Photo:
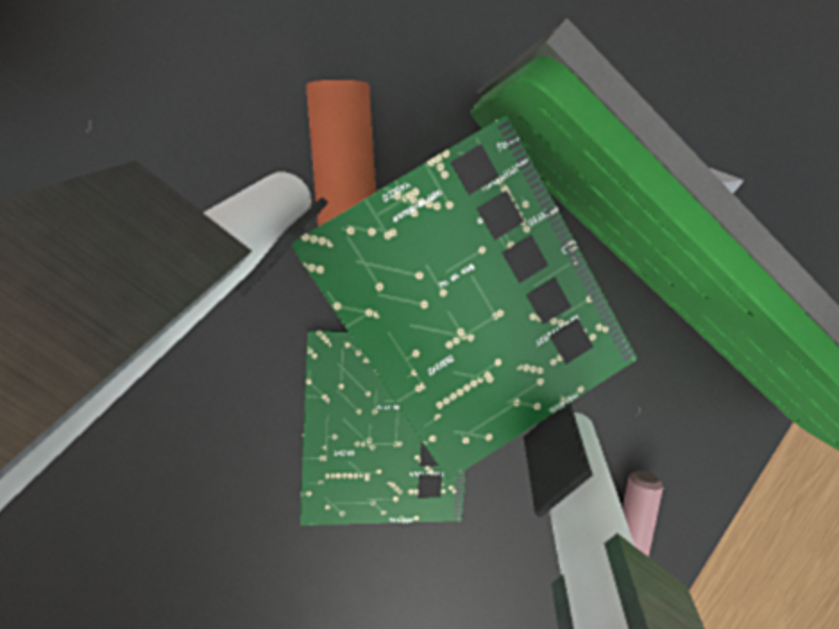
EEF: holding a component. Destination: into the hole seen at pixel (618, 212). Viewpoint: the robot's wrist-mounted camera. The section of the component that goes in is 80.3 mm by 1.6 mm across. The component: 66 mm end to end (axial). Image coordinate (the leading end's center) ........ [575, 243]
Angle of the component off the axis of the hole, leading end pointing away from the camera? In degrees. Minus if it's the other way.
7

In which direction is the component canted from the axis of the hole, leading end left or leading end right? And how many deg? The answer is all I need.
right, 17 degrees

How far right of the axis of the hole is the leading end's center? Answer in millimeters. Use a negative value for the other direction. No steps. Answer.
-3.5

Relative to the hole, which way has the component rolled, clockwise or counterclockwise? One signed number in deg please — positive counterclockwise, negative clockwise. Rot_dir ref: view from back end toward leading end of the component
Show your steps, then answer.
Across its leading end, its midline runs from [509, 120] to [634, 353]
Matched to the hole, that would run from [509, 120] to [634, 353]
So it's rolled about 0°
Answer: 0

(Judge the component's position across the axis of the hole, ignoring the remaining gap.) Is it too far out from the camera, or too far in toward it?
Too far in toward the camera, 7.9 mm.
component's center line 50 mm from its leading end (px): [422, 337]
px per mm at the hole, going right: 3.4
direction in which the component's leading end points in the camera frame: [0.85, -0.52, 0.07]
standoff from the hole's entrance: 16.2 mm
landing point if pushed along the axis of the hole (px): [613, 199]
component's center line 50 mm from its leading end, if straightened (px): [458, 377]
